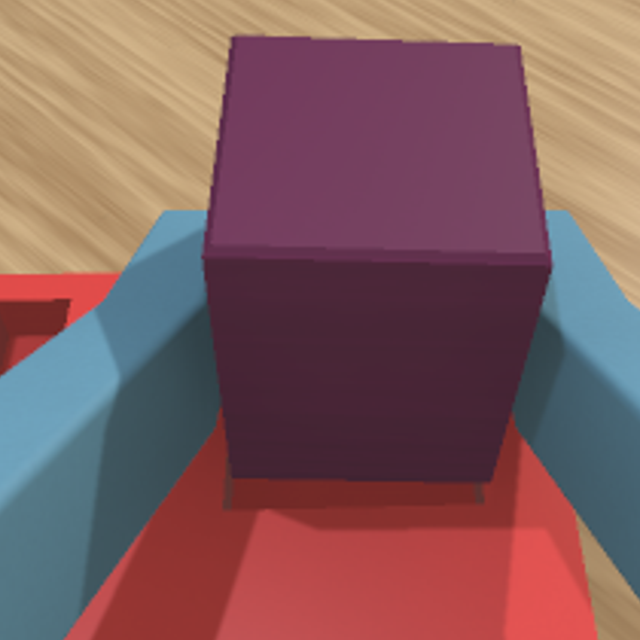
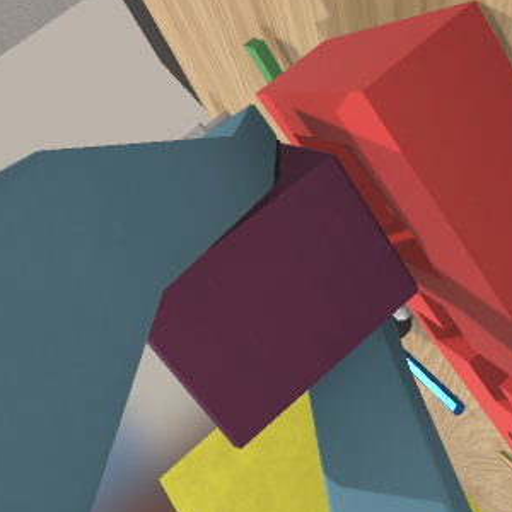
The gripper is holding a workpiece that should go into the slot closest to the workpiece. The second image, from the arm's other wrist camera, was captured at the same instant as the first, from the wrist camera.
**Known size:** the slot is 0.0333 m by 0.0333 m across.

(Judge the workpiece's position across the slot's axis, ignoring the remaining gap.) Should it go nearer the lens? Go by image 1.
Yes

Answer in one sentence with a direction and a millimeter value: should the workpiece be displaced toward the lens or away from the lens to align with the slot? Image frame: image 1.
It should be displaced 0.9 mm toward the lens.

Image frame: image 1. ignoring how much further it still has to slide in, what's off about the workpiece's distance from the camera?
it's too far

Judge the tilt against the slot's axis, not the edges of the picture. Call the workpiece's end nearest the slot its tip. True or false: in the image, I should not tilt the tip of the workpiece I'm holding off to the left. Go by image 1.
True

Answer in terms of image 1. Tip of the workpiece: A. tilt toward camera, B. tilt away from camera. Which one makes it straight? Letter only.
A

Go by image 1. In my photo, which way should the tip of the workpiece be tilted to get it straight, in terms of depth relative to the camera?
Toward the camera

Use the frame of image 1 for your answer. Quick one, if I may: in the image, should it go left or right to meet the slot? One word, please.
left

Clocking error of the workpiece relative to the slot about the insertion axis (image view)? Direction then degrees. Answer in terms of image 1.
CW 1.6 deg
